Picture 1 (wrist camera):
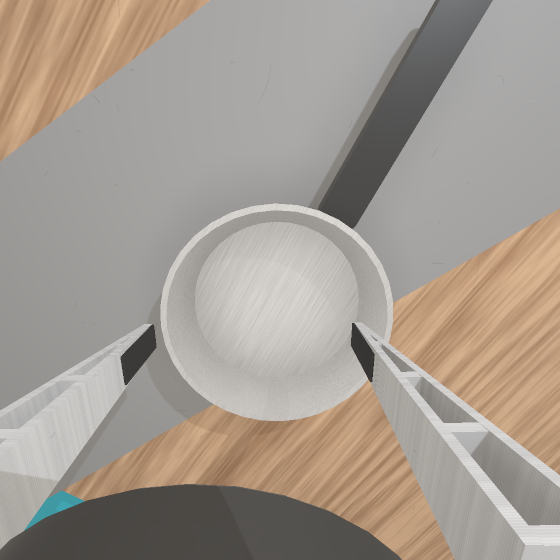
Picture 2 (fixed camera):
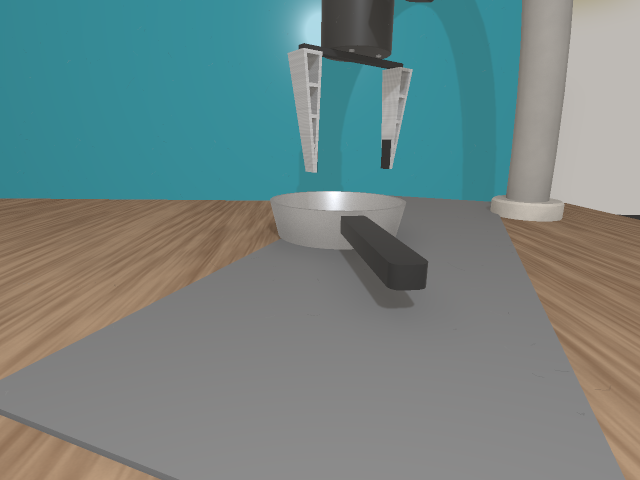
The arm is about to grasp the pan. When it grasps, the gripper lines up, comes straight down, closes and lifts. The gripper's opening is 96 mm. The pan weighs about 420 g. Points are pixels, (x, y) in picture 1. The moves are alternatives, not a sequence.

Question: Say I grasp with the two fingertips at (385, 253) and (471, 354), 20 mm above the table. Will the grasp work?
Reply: No.

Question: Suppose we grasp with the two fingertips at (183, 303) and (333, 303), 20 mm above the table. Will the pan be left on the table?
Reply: Yes
